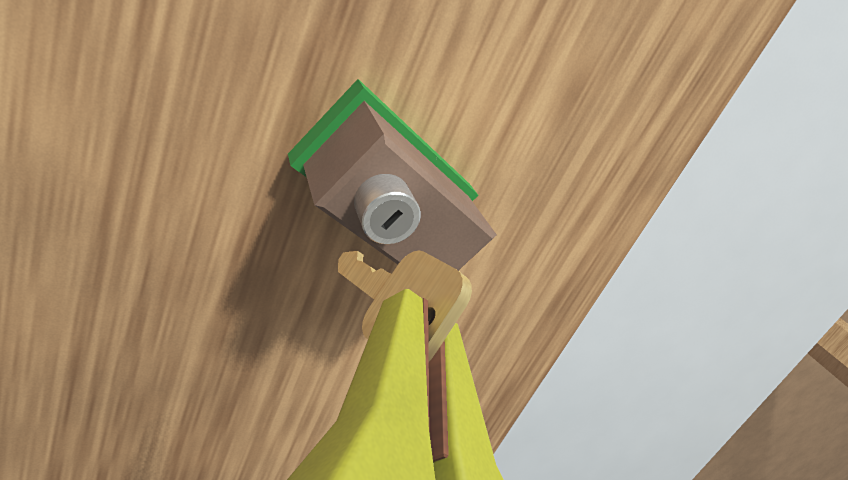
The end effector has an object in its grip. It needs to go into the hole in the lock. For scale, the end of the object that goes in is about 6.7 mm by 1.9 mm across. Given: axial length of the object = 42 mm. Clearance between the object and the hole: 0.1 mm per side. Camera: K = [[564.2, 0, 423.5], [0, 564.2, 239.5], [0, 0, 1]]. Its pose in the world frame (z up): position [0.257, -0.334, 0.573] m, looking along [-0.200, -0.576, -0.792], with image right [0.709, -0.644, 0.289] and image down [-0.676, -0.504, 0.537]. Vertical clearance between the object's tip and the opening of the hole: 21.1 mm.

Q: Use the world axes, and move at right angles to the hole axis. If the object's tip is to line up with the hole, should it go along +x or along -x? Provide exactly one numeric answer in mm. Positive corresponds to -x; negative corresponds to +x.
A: -9
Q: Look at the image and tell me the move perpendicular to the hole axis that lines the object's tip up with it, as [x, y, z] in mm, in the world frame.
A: [9.3, -15.2, 0.0]
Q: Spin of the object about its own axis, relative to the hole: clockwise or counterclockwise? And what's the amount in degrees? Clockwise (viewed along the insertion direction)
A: 0°
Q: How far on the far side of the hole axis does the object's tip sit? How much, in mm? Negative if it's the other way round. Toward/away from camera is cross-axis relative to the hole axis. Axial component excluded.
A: -9
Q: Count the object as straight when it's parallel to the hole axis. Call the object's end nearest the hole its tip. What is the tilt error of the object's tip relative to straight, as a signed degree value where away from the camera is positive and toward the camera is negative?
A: +8°
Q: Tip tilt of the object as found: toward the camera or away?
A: As found, the tip is tilted 8° away from the camera.
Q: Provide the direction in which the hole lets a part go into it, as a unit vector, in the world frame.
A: [0.00, 0.00, -1.00]
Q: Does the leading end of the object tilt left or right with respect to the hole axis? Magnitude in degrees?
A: Left, 19°
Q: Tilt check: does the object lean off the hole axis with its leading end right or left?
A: Left
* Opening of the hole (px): x=392, y=219
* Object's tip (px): x=343, y=257
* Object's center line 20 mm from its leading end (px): x=384, y=286
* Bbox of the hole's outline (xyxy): [380, 209, 403, 230]
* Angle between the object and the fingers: 42°
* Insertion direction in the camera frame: [-0.29, -0.54, 0.79]
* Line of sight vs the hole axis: 34°
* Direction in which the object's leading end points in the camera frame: [-0.54, -0.28, 0.80]
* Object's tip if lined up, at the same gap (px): x=412, y=262
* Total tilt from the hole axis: 21°
